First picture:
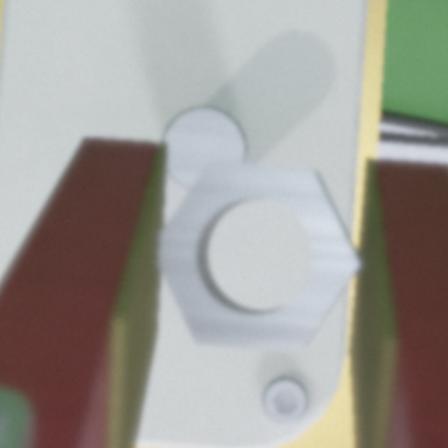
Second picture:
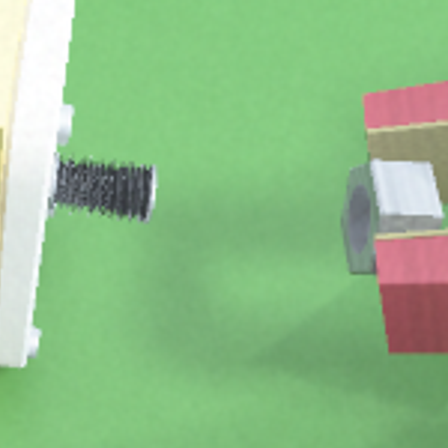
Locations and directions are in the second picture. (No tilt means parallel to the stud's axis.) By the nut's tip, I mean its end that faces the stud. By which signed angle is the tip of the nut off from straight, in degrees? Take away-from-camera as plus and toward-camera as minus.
-2.6°
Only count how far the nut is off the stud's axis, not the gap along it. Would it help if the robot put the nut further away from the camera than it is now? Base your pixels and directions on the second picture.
Yes
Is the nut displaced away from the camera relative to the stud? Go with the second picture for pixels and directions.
No
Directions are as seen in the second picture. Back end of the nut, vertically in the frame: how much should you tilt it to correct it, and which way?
4.8°, down
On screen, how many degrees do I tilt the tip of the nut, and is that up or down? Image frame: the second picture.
4.8°, up
